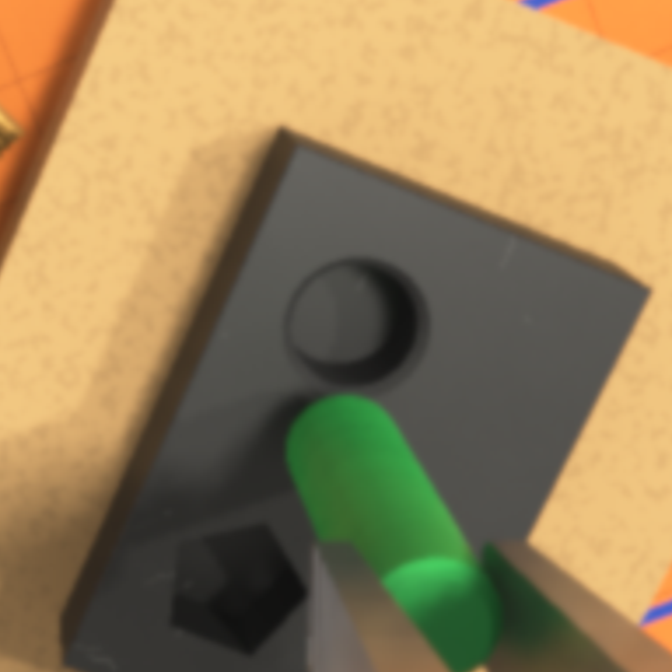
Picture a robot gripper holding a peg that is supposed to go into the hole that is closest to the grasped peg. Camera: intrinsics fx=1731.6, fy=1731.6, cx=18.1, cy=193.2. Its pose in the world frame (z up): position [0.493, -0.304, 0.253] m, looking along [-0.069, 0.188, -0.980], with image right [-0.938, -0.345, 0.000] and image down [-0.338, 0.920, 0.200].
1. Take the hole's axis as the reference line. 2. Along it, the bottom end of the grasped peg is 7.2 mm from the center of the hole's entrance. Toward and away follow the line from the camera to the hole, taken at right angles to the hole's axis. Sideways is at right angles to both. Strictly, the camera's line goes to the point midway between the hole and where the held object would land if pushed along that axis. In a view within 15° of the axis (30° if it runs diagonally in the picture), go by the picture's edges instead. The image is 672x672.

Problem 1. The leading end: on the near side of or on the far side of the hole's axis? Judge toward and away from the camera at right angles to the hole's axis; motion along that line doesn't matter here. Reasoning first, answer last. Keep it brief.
Leading end at (340, 444), hole at (356, 329)
Gap along the axis ≈ 7.2 mm
Pushed straight in, it lands at (330, 425)
Its miss has a component of 70.4 px to the far side
Scale that way ≈ 7.33 px/mm
Offset = 70.4 / 7.33 = 9.6 mm
Answer: Far side

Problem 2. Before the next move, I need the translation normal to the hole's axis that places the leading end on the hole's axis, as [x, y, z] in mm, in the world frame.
[1.8, -13.3, 0.0]

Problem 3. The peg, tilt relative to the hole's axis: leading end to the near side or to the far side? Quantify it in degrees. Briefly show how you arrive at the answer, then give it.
If it were straight, the peg would be seen about 22° from end-on
It's seen about 24° from end-on
Its back end leans 24 - 22 = 2° to the far side, so its leading end points to the near side
Answer: Near side, 2 deg

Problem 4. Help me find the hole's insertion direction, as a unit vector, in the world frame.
[0.00, 0.00, -1.00]

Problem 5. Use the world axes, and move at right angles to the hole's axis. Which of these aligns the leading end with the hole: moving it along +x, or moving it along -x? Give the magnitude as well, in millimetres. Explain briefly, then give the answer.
Move right ≈ 9.3 mm, along [-0.62, -0.79, 0.00]
Move to the far side ≈ -9.6 mm, along [-0.79, 0.62, 0.00]
x: 9.3 × -0.62 + -9.6 × -0.79 = 1.8 mm
Answer: +x, 1.8 mm

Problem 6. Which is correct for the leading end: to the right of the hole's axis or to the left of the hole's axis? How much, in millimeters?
Left, 9.3 mm

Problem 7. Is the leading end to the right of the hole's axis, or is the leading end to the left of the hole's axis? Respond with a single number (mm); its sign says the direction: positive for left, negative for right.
9.3

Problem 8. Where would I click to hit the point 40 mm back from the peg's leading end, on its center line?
(414, 588)

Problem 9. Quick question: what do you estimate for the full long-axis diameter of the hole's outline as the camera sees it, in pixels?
129 px

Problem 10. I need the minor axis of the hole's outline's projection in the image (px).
121 px

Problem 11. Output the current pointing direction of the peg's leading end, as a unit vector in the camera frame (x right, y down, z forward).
[-0.01, -0.23, 0.97]

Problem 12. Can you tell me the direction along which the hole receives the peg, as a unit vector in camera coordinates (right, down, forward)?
[0.00, -0.20, 0.98]
